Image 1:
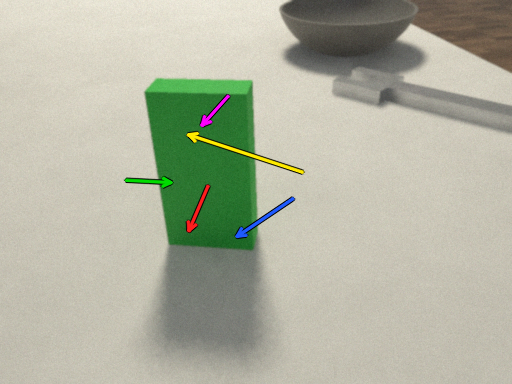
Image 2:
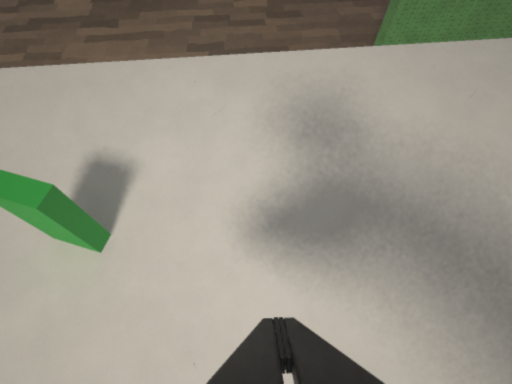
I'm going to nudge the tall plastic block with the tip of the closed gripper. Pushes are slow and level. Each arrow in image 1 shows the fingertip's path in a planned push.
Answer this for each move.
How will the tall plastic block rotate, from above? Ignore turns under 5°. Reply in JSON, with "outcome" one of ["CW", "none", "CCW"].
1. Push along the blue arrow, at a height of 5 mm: {"outcome": "CW"}
